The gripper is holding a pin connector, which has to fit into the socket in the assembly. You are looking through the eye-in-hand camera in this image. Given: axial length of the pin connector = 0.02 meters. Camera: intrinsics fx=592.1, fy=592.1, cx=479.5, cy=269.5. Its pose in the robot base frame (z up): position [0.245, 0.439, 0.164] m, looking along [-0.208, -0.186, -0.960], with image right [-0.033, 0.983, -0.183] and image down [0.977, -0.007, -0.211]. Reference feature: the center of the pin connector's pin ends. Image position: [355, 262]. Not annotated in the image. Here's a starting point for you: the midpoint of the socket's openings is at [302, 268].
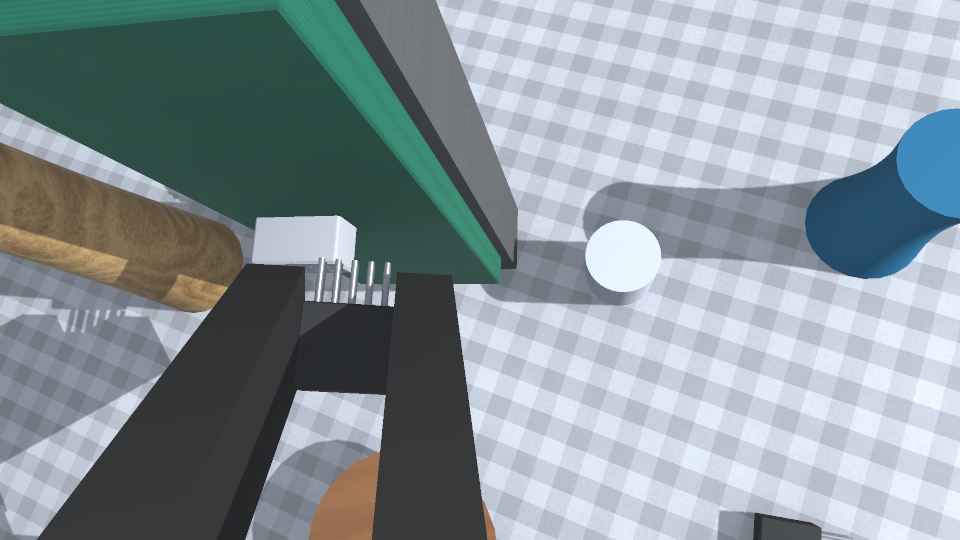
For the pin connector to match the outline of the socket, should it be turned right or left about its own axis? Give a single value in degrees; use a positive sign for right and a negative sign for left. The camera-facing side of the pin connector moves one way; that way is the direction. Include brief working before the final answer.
Across its tip, its midline runs from [320, 260] to [390, 265]
Matched to the socket, that would run from [323, 263] to [388, 262]
So it's rolled about 18° right
Answer: -18
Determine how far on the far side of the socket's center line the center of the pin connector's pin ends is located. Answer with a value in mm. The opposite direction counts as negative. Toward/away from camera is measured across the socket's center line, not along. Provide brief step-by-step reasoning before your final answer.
Tip at [355, 262], socket at [302, 268]
Gap along the axis ≈ 0.3 mm
Pushed straight in, it lands at [355, 261]
Its miss has a component of 12.1 px towards the camera
Scale that way ≈ 1.22 px/mm
Offset = 12.1 / 1.22 = 9.9 mm
Answer: -9.9
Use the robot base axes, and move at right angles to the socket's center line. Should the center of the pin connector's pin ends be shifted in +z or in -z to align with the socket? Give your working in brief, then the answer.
Move right ≈ -8.4 mm, along [0.00, 0.90, -0.43]
Move away from the camera ≈ 9.9 mm, along [0.00, -0.43, -0.90]
z: -8.4 × -0.43 + 9.9 × -0.9 = -5.3 mm
Answer: -z
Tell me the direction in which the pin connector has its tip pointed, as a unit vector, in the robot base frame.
[-1.00, 0.00, -0.04]
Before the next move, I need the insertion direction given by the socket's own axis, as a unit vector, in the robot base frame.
[-1.00, 0.00, 0.00]
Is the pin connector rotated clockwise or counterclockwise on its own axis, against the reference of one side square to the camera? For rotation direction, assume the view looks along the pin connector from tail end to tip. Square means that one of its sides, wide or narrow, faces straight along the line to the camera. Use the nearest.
counterclockwise
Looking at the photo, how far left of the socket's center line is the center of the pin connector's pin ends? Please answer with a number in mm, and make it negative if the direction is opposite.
-8.4
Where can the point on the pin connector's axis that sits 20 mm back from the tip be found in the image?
[343, 390]
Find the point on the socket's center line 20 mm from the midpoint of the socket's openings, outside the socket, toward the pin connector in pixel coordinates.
[291, 387]
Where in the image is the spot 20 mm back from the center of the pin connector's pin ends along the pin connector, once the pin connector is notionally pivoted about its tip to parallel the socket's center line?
[345, 390]
